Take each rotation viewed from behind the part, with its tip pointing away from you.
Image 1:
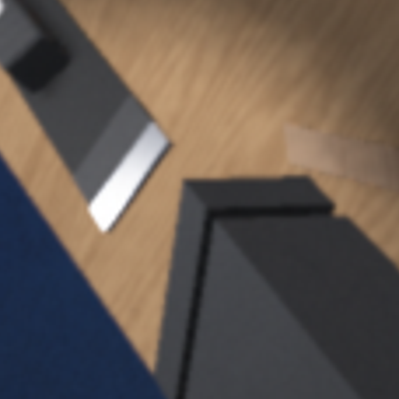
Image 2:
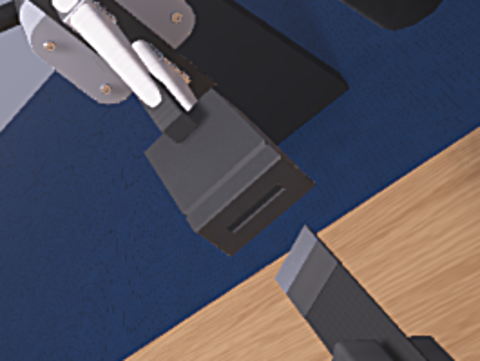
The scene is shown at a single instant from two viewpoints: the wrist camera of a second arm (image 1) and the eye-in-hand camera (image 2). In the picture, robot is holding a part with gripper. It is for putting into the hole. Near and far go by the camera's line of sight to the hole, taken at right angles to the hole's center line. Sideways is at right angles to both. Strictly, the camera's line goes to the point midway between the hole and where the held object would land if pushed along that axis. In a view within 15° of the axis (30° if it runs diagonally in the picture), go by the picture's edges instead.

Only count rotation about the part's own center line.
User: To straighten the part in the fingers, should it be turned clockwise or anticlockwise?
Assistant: Anticlockwise

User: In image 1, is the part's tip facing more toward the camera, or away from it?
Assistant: Toward
